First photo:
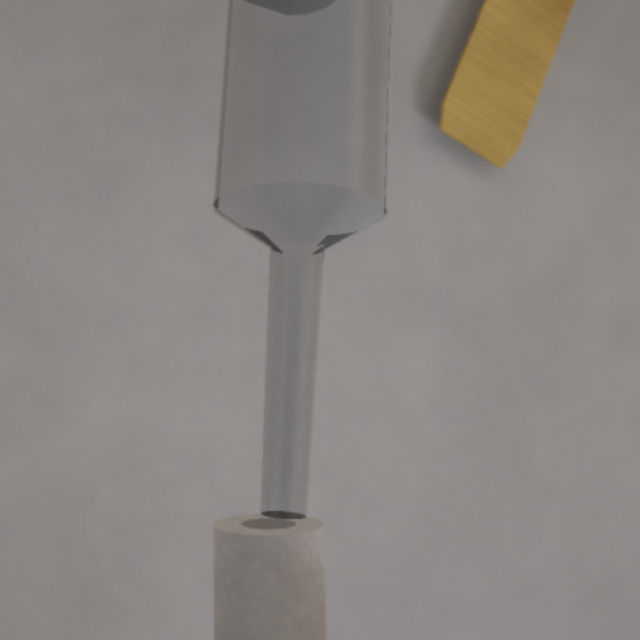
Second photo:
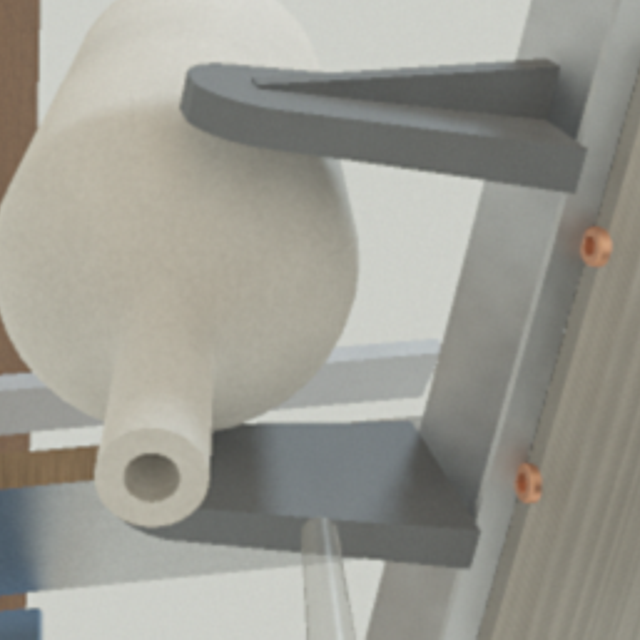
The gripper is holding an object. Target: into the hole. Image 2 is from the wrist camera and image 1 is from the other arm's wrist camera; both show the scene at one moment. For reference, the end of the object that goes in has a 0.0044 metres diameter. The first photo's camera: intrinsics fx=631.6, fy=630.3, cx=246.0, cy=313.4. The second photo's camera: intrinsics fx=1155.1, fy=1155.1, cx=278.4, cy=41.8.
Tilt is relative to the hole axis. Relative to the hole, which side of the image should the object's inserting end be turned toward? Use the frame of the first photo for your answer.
Right
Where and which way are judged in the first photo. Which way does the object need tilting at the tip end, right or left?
Right
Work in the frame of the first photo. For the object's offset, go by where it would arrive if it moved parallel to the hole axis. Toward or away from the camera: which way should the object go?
Away from the camera
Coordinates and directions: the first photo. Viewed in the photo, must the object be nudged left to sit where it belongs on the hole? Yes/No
Yes
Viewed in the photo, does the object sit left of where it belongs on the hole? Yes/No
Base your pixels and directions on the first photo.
No
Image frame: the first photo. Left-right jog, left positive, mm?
1.3 mm
